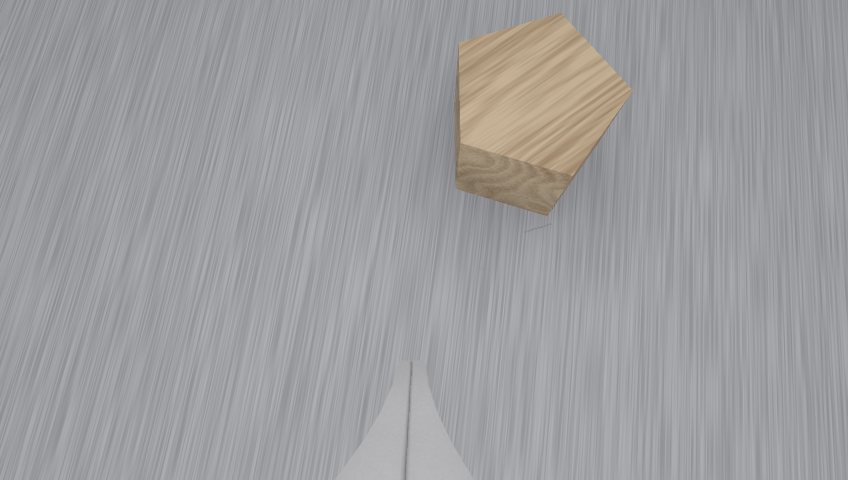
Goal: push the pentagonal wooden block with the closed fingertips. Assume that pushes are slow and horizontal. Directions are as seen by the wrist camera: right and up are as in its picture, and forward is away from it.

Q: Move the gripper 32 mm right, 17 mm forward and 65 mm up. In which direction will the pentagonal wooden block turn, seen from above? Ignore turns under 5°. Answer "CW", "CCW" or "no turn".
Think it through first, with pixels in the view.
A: The push goes from [411, 365] to [517, 141].
In the view, it goes mostly up.
The center of mass is at [526, 120].
The push's line passes through the center of mass.
Pushing up, through the center of mass, slides it with almost no turn.
Answer: no turn

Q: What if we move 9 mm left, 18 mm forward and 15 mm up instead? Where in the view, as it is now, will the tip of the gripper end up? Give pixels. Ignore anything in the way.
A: [382, 303]
